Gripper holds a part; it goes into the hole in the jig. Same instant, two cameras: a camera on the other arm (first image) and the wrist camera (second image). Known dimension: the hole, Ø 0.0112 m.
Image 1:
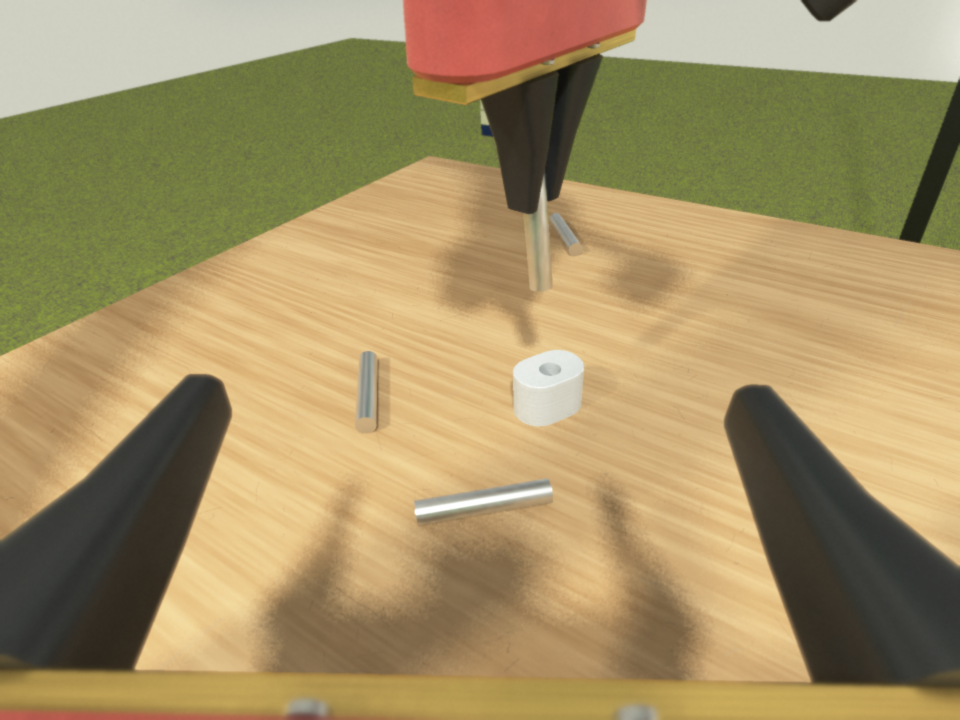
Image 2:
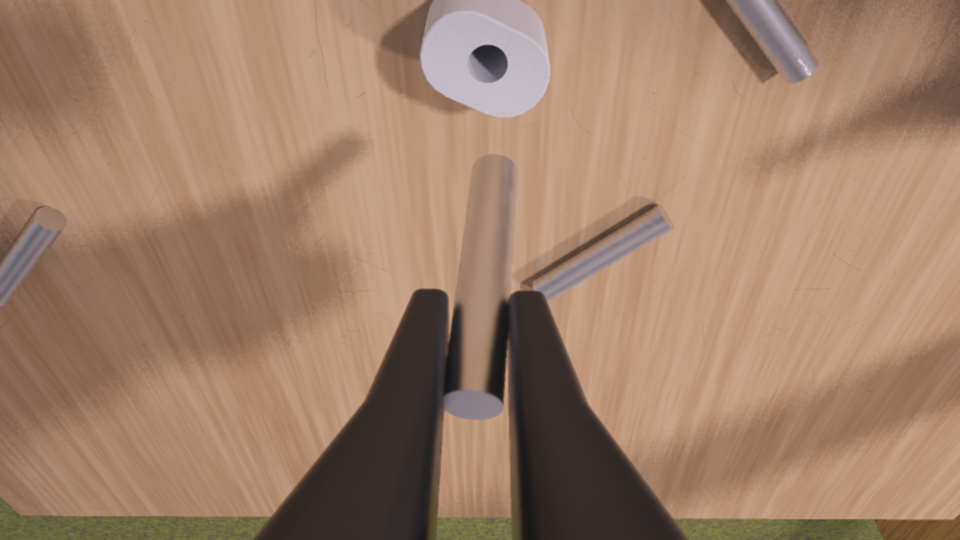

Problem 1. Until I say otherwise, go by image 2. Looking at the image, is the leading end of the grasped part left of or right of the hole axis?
Right

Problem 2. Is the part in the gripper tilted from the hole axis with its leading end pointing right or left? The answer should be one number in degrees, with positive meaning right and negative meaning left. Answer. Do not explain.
+3.9

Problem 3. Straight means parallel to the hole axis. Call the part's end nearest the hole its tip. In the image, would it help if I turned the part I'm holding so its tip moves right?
No

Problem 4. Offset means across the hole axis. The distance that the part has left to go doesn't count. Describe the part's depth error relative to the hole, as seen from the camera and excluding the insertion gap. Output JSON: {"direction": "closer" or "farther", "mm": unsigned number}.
{"direction": "farther", "mm": 4.9}

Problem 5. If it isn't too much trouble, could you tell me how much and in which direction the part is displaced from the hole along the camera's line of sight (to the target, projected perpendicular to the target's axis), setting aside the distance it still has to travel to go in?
4.9 mm away from the camera

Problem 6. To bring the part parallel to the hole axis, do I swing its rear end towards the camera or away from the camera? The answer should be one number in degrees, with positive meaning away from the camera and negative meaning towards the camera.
-8.2

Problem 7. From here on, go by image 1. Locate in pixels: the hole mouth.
(550, 369)

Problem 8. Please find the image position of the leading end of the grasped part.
(541, 287)

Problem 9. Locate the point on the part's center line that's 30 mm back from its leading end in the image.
(536, 222)

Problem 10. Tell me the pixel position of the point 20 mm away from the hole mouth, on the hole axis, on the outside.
(551, 335)

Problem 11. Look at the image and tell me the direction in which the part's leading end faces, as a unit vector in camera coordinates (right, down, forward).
[0.12, 0.88, 0.46]

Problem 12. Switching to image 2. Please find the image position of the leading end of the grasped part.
(494, 172)

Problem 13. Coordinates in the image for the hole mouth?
(487, 64)

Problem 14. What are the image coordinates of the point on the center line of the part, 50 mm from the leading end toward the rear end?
(476, 362)

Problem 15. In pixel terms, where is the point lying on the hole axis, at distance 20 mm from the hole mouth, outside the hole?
(487, 98)

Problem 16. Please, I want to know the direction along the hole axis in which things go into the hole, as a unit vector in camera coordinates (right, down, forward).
[0.01, -0.67, 0.74]

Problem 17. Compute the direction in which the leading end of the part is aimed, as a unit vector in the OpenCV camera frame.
[0.08, -0.77, 0.63]

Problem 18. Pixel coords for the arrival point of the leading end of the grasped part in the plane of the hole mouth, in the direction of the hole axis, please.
(494, 81)

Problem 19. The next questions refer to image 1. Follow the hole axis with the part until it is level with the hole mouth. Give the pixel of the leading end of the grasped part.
(539, 367)

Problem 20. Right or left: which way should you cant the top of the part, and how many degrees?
Right, 5.3 degrees

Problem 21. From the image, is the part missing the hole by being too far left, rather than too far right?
Yes

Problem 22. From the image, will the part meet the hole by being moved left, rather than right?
No
